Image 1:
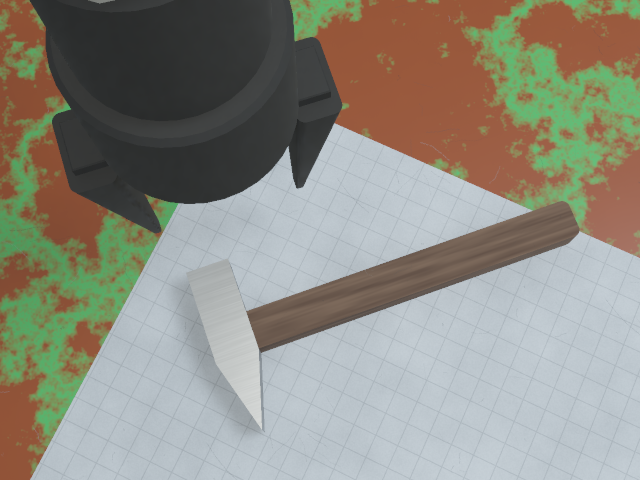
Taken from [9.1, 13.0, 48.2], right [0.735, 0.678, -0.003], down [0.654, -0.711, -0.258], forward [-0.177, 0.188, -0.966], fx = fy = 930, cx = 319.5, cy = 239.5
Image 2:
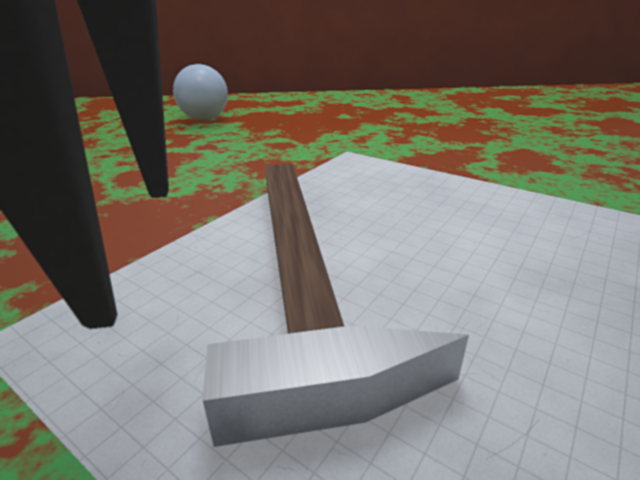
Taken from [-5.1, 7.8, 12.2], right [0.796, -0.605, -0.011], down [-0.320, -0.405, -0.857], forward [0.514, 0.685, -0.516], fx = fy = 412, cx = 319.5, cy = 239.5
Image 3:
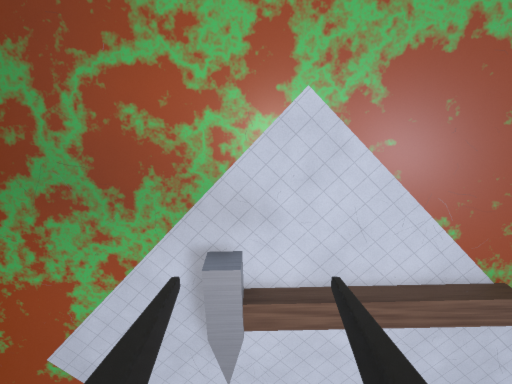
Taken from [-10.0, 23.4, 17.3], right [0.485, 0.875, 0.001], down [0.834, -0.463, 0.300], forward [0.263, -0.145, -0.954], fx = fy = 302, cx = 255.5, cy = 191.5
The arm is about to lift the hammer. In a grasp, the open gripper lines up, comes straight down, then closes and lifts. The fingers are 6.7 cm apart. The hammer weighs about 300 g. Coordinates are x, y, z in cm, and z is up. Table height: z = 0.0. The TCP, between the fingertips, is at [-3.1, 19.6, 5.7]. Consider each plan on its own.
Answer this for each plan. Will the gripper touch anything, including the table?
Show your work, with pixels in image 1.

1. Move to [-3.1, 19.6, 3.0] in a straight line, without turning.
Path of the gripper's tip: [227, 204] to [233, 220]
Height above the table: 5.7 cm to 3.0 cm
Nothing is in the way.
Answer: No

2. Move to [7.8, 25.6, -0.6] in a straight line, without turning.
Path of the gripper's tip: [227, 204] to [465, 293]
Height above the table: 5.7 cm to -0.6 cm
After 9.0 cm, a finger hits the hammer at [324, 283].
Answer: Yes

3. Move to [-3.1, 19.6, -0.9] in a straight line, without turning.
Path of the gripper's tip: [227, 204] to [239, 240]
Height above the table: 5.7 cm to -0.9 cm
After 5.7 cm, a finger hits the table at [299, 221].
Answer: Yes
